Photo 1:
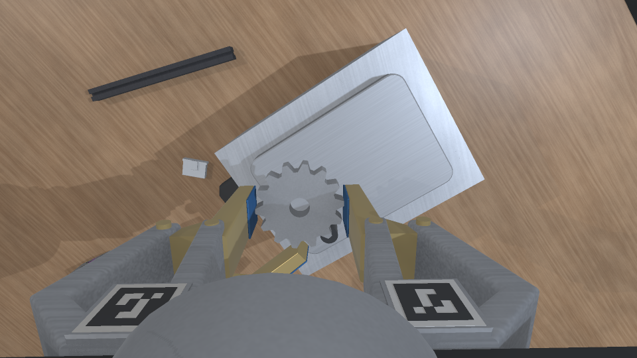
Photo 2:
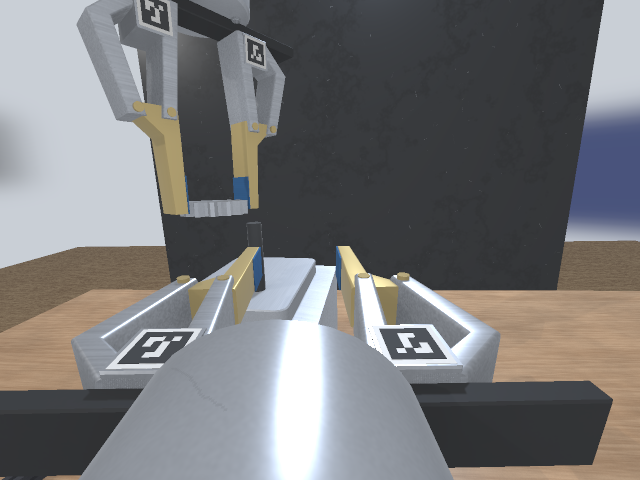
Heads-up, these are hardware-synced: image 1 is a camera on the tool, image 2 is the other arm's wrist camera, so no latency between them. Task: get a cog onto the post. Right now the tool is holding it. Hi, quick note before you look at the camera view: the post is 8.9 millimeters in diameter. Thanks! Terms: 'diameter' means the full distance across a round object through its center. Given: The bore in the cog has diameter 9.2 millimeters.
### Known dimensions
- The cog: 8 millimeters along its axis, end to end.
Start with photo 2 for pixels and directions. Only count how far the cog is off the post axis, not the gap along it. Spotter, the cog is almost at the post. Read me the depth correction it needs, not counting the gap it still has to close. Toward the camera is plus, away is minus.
+9.4 mm
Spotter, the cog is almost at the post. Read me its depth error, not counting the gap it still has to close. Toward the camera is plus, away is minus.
-9.4 mm
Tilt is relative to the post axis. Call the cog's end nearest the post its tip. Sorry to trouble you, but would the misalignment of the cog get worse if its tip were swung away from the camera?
No
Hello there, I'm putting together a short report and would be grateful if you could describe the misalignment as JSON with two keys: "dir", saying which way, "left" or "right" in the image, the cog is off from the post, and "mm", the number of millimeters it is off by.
{"dir": "left", "mm": 22.3}
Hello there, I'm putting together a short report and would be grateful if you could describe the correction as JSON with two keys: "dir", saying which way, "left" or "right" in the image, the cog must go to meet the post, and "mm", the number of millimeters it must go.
{"dir": "right", "mm": 22.3}
